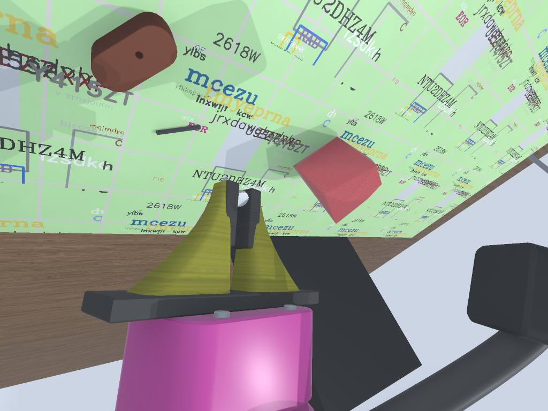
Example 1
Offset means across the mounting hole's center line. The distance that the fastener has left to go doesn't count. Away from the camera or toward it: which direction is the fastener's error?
Away from the camera.
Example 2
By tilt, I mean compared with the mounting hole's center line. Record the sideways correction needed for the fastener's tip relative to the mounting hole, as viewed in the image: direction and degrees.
Right, 9°
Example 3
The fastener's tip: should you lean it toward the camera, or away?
toward
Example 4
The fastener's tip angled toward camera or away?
away
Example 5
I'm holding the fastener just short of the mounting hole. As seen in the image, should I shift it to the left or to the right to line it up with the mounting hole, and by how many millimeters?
To the left, 24.5 mm
